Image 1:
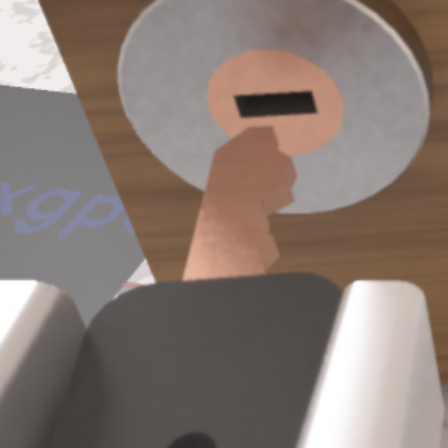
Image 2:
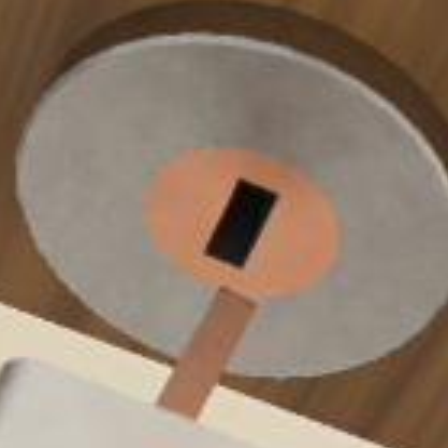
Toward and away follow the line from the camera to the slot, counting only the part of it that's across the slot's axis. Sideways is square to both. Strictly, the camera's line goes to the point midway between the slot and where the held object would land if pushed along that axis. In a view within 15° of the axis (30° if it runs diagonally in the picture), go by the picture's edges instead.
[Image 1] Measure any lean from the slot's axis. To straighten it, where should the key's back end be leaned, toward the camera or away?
It should be leaned toward the camera.

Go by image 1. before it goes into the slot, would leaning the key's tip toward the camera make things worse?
yes

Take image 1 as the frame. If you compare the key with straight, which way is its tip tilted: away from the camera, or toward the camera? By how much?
Toward the camera, 5 degrees

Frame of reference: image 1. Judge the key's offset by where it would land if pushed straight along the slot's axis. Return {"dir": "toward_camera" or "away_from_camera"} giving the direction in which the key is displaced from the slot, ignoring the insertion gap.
{"dir": "toward_camera"}

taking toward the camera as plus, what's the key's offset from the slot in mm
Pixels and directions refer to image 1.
+1 mm

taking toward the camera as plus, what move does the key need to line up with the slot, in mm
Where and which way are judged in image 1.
-1 mm

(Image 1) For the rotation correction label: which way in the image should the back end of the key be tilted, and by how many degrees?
Left, 5°

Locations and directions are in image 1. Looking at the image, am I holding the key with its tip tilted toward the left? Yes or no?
Yes

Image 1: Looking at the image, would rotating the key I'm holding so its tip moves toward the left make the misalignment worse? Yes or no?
Yes
